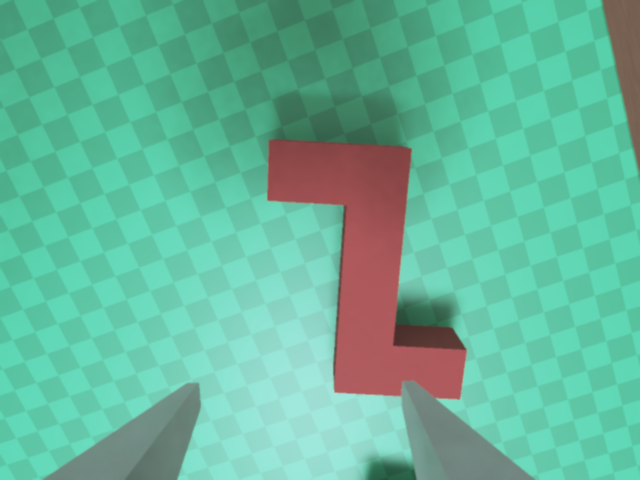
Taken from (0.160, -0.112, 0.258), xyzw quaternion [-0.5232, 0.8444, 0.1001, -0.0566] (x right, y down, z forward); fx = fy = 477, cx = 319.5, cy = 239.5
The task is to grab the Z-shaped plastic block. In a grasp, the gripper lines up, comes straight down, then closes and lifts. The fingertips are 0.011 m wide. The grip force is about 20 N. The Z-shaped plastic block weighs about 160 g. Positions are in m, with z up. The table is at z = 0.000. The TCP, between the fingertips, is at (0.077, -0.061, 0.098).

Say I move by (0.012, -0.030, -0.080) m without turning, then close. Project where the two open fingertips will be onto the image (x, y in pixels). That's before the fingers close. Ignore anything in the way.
(277, 270) and (420, 268)

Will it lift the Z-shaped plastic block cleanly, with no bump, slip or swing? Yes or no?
Yes

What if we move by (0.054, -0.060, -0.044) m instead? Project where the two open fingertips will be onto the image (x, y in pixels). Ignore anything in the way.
(284, 180) and (460, 178)

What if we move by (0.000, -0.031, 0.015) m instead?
(269, 381) and (494, 380)
